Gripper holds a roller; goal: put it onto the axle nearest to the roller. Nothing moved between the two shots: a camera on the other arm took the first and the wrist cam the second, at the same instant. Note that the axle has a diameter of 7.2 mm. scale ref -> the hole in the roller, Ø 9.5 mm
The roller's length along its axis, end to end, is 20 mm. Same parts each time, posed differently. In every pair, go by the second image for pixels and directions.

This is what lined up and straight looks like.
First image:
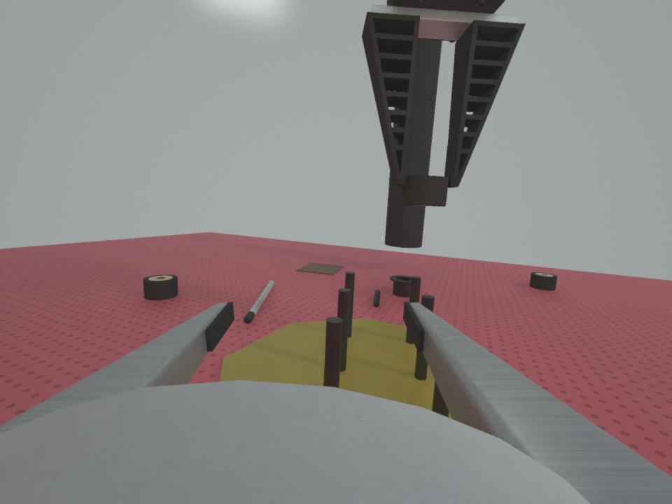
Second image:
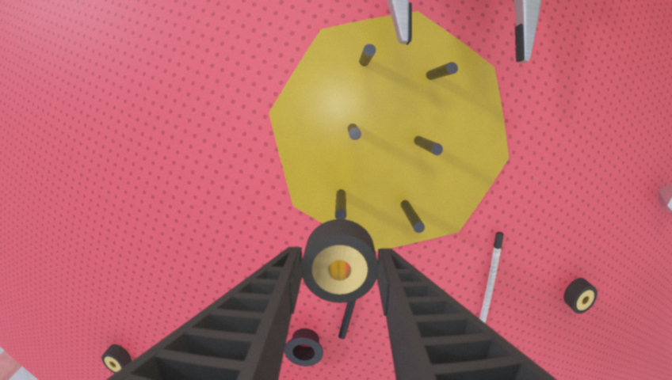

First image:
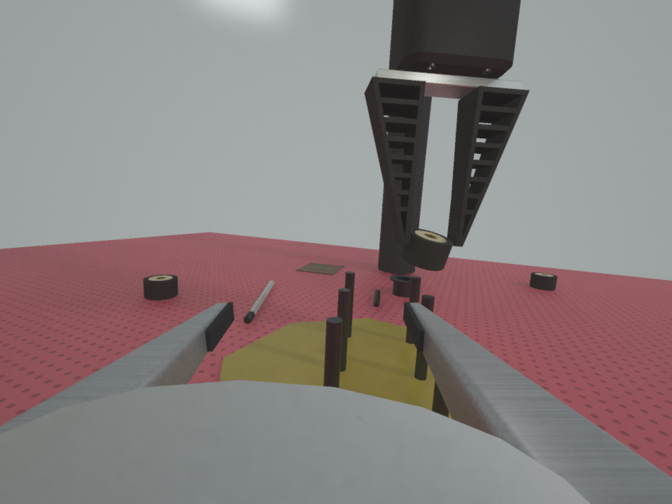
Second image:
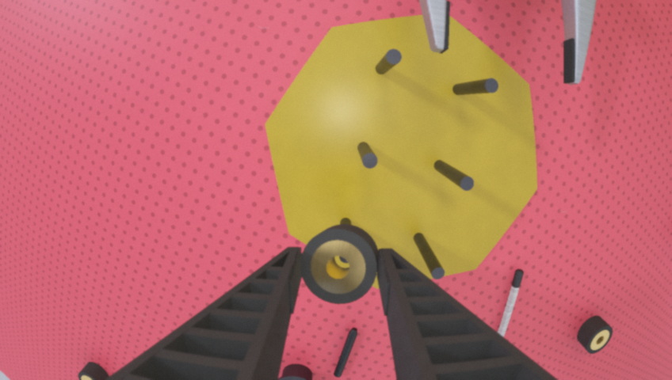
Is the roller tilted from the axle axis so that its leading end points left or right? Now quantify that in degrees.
right, 9°
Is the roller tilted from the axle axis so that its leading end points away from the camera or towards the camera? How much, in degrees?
away, 14°
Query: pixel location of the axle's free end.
x=346, y=256
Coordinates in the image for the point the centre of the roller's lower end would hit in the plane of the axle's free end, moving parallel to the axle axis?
x=344, y=246
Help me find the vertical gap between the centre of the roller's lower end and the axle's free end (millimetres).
13.0 mm
